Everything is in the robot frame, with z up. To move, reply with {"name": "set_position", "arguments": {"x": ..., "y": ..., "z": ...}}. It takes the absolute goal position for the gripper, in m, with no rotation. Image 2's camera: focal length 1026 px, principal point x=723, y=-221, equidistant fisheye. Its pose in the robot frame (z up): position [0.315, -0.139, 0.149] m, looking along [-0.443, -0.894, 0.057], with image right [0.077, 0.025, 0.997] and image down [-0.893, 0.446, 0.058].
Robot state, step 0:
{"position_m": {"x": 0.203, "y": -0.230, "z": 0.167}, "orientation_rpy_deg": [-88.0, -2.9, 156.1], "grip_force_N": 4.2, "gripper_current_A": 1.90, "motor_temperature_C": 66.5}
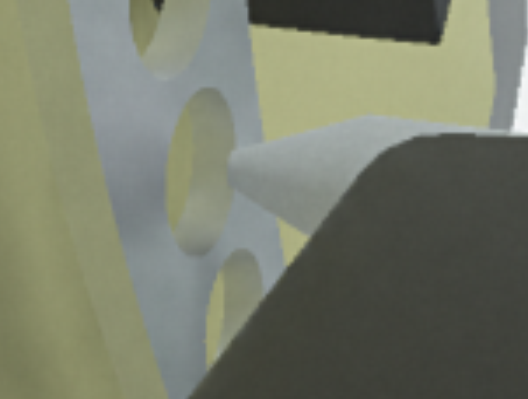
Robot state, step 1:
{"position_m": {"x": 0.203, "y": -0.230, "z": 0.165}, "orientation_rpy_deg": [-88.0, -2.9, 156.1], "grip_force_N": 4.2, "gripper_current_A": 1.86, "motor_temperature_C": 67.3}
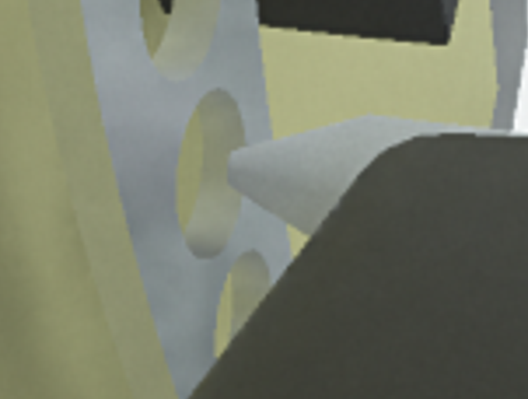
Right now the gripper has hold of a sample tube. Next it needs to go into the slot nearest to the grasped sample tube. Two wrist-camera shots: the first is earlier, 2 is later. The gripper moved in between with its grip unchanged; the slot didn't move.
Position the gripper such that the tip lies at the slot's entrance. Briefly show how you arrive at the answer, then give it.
Now at {"x": 0.203, "y": -0.230, "z": 0.165}
Move by {"x": -0.001, "y": 0.001, "z": -0.003}
x: 0.203 - 0.001 = 0.202
y: -0.230 + 0.001 = -0.229
z: 0.165 - 0.003 = 0.162
=> {"name": "set_position", "arguments": {"x": 0.202, "y": -0.229, "z": 0.162}}

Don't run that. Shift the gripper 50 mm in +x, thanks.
{"name": "set_position", "arguments": {"x": 0.253, "y": -0.230, "z": 0.165}}
